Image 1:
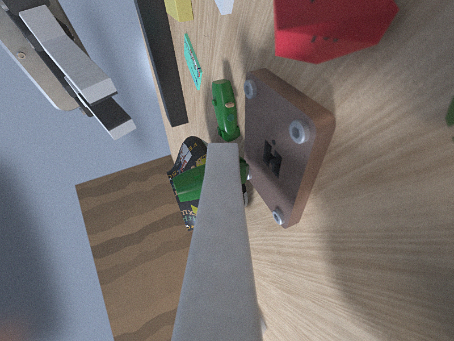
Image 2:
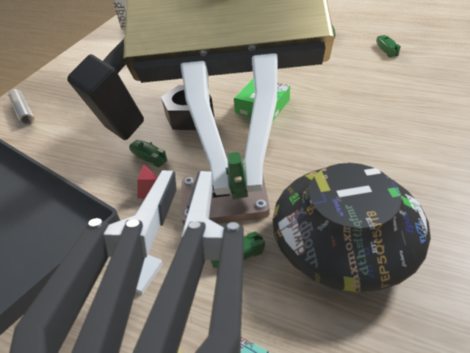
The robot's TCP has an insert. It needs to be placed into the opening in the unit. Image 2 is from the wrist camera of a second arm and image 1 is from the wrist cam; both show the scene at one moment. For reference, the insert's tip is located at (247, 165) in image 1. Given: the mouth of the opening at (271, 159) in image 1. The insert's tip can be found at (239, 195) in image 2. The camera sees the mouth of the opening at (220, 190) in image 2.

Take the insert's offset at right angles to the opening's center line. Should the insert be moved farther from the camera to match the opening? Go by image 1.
No
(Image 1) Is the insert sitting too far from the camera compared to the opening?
Yes
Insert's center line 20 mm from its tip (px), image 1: (207, 179)
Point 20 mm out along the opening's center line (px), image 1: (226, 176)
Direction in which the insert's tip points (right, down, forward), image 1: [0.91, -0.31, 0.26]
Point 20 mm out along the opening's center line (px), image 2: (217, 169)
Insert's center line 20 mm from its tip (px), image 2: (236, 174)
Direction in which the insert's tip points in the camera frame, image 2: [0.10, 0.70, 0.71]
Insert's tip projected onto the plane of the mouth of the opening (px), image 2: (240, 200)
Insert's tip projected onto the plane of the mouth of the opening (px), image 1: (255, 162)
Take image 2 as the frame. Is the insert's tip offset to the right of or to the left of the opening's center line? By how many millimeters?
12.1 mm right
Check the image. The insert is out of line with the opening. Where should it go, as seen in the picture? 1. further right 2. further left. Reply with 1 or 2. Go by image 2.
2
